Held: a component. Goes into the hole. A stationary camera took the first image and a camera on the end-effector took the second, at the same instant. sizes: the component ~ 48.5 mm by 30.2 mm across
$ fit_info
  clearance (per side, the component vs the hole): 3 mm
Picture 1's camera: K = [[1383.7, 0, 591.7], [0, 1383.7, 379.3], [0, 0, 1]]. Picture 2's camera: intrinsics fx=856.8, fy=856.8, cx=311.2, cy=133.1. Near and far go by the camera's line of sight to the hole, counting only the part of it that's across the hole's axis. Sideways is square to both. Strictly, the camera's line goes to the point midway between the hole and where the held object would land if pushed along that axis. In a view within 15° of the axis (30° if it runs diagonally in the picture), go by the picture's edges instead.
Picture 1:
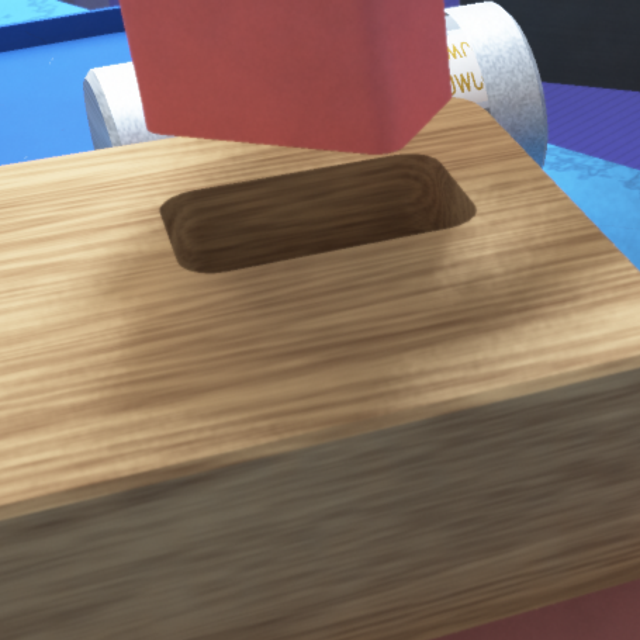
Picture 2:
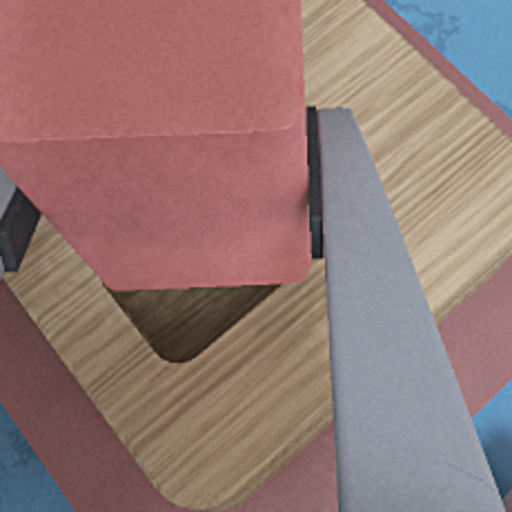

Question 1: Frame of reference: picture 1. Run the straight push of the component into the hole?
No. Twist the component 39° anticlockwise, as seen from its upper end. Then push it straight in.
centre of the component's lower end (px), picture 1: (302, 111)
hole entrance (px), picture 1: (317, 208)
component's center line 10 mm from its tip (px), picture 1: (293, 57)
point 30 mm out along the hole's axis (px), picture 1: (296, 52)
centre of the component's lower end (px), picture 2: (206, 224)
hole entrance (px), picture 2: (216, 249)
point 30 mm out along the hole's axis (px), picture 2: (200, 211)
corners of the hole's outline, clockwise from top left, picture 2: (88, 266), (253, 137), (342, 233), (173, 376)
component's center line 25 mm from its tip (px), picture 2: (192, 185)
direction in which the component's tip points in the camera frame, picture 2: [0.01, 0.42, 0.91]
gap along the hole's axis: 19 mm
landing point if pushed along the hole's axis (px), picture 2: (216, 248)
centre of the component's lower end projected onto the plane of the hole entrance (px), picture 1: (315, 209)
